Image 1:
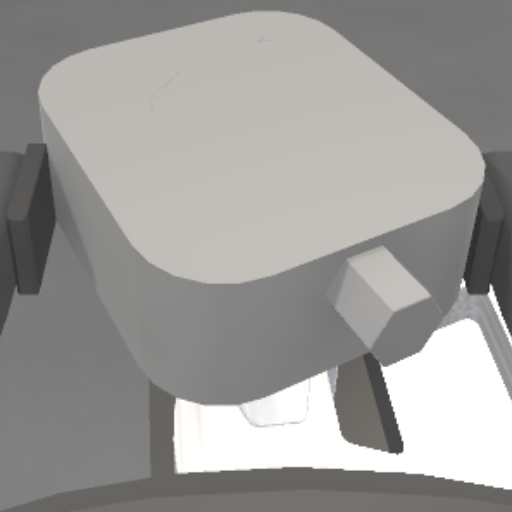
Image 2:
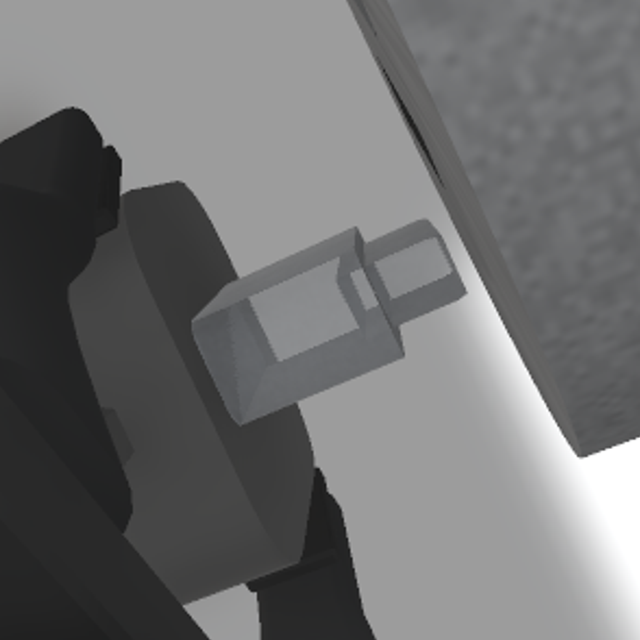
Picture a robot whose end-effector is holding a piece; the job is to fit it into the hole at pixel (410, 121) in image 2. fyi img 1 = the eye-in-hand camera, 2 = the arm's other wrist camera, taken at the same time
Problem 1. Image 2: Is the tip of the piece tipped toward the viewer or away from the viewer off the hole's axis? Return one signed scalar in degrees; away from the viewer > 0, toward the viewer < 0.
1

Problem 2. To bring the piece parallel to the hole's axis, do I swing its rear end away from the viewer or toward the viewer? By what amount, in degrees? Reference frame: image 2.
1 degree away

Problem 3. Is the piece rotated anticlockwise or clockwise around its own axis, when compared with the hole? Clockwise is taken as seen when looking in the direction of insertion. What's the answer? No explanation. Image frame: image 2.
Anticlockwise

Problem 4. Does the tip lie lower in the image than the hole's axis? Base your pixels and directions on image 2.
Yes

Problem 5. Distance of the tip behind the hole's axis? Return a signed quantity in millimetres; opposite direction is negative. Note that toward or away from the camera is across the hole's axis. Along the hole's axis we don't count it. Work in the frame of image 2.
9

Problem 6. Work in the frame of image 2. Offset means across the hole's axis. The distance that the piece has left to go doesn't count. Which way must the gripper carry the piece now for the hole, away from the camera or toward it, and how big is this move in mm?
Toward the camera, 9 mm.
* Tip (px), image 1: [240, 369]
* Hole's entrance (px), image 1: [356, 380]
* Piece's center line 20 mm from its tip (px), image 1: [244, 262]
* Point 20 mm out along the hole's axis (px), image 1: [368, 273]
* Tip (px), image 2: [446, 253]
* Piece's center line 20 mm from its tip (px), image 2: [275, 328]
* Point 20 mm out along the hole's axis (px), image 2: [228, 208]
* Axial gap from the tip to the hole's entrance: 2 mm
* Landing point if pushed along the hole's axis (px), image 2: [466, 245]
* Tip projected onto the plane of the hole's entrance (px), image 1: [240, 380]
